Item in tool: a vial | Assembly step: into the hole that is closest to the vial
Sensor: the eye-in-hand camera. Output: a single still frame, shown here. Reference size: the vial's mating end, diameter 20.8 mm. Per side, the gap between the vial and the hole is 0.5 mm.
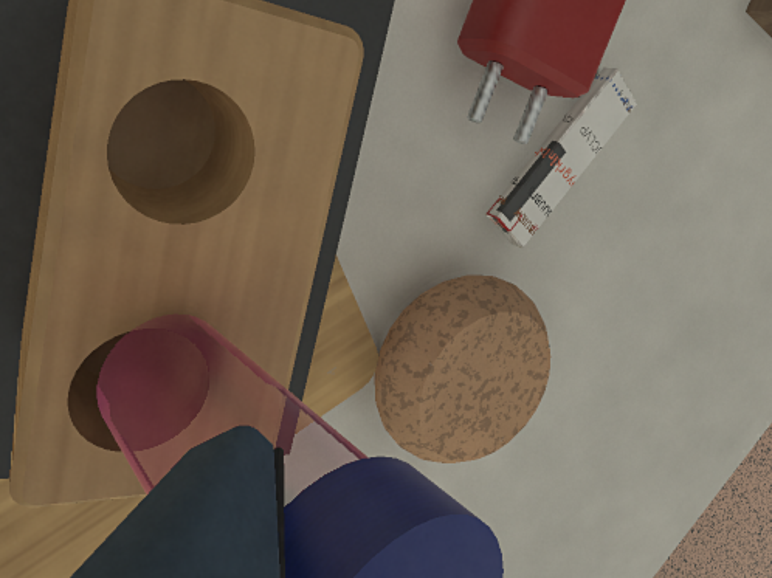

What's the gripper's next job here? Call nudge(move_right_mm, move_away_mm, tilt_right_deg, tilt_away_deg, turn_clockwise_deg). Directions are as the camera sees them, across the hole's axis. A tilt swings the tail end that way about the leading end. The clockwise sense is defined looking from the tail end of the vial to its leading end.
nudge(-3.8, 2.5, -10, 0, 0)
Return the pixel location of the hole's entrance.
(142, 391)
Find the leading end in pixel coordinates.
(163, 375)
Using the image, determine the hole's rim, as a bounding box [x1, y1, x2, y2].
[67, 328, 209, 452]
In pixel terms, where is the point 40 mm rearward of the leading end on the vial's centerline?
(299, 535)
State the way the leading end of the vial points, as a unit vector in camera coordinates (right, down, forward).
[-0.58, -0.19, 0.79]
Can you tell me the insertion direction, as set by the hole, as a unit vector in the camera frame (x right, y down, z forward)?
[-0.42, -0.25, 0.87]
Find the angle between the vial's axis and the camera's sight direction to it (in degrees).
32.9°
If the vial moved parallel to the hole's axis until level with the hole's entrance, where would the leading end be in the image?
(161, 369)
